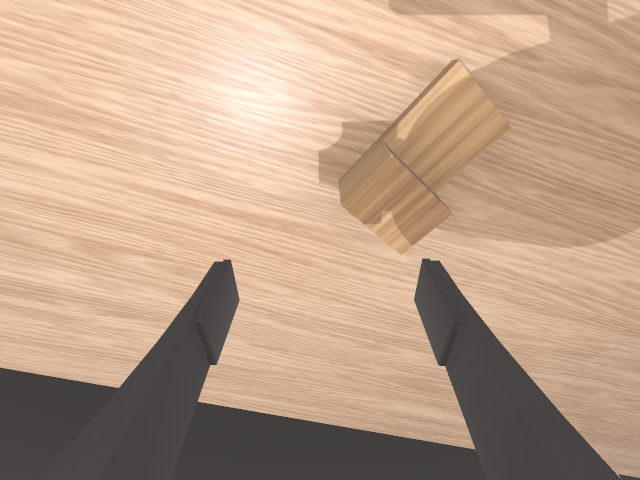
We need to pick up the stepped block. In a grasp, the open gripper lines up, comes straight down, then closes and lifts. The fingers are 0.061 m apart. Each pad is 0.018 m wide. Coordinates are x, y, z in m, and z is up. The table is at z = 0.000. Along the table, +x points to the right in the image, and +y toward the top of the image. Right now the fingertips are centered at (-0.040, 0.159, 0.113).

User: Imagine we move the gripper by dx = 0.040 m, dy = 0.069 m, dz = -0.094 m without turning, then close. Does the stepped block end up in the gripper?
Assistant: No.

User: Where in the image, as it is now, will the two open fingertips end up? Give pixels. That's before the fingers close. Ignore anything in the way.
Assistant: (345, 46) and (472, 44)

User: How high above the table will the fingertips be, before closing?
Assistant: 0.018 m
